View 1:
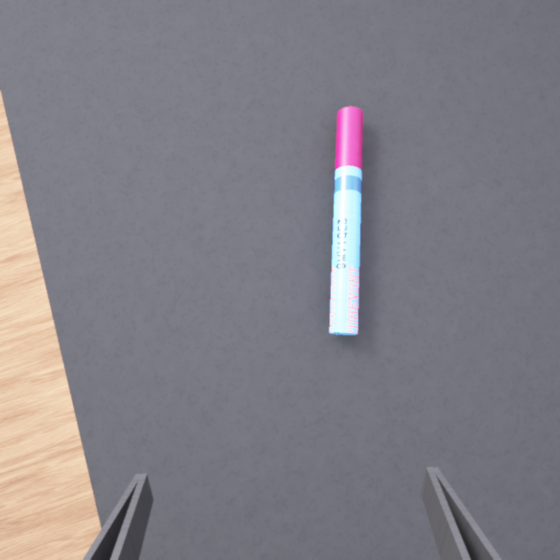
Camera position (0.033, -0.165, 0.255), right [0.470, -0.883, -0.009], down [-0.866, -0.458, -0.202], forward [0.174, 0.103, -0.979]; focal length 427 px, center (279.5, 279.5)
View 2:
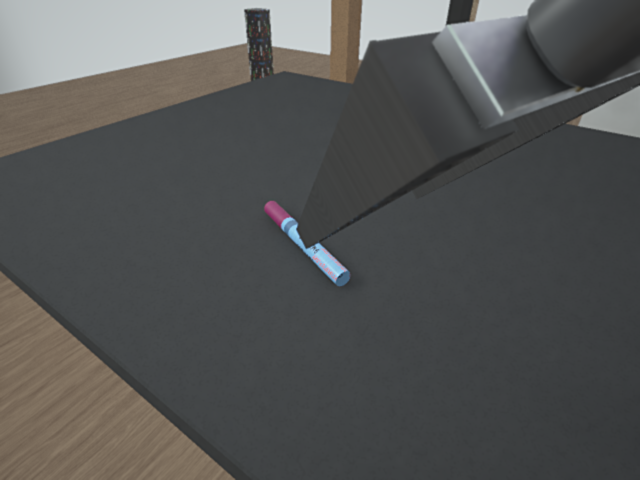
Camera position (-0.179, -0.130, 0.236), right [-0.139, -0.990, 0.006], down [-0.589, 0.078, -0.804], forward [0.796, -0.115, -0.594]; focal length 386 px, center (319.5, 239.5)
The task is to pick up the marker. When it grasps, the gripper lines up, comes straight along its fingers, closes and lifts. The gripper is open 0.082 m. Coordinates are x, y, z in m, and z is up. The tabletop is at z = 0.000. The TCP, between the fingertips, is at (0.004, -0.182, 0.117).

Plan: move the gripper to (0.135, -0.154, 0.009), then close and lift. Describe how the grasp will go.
It's held firmly, and lifts cleanly.

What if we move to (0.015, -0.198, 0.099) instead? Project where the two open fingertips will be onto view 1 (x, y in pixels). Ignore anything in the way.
(223, 466) and (463, 460)

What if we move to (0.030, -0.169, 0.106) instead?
(167, 385) and (409, 379)

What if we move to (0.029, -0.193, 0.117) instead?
(222, 427) and (488, 420)
